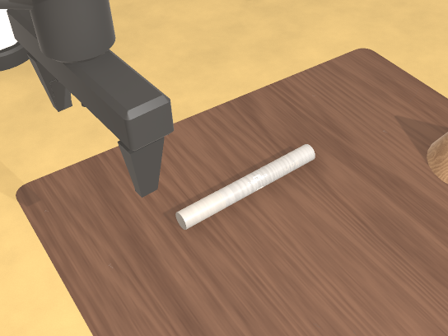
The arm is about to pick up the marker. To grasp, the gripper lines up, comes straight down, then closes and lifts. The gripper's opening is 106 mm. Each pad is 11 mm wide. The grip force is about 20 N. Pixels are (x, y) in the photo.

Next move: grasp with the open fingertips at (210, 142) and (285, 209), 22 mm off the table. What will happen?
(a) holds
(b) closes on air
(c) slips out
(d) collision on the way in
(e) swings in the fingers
b
